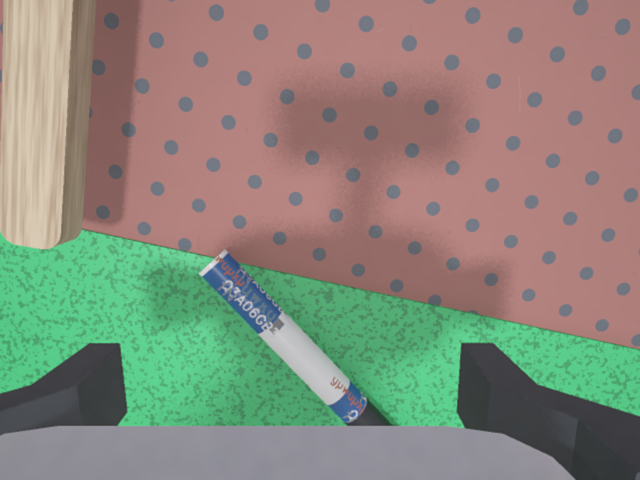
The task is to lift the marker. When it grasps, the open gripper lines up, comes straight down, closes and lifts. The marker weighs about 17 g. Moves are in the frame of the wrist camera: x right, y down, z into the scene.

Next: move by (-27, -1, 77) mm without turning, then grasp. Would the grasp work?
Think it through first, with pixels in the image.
Open fingertips: (141, 324) and (349, 323)
Their height above the table: 6 mm
Way in: clear.
The fingers overlap it by 10 mm from their tips.
Width at the pads: 45 mm
Once gripped, the pads press on it head-on.
Weight: about 17 g
Center of mass: (314, 367), 29 mm horizontally from the middle of where it's gripped
The pads can hold that.
Answer: Yes
